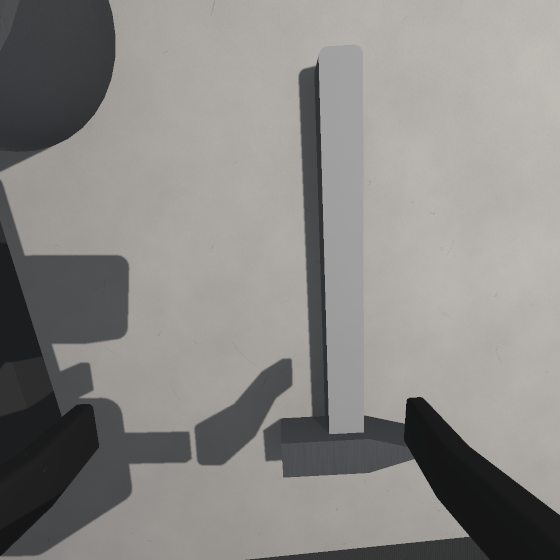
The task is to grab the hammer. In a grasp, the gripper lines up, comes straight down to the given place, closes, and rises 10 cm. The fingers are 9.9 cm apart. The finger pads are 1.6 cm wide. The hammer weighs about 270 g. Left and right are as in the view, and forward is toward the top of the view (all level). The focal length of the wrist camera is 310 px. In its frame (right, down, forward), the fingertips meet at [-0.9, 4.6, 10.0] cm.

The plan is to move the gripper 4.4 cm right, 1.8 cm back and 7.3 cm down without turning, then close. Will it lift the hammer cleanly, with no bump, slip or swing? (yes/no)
yes

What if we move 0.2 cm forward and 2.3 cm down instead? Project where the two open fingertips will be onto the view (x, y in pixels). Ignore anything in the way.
[128, 383] and [382, 378]

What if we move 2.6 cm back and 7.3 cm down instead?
[175, 382] and [349, 378]

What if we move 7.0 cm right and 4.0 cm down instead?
[304, 366] and [524, 362]

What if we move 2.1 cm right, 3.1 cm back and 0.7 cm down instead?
[174, 488] and [446, 482]

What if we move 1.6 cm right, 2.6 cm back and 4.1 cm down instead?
[187, 418] and [399, 413]

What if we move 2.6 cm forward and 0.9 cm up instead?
[66, 365] and [425, 357]
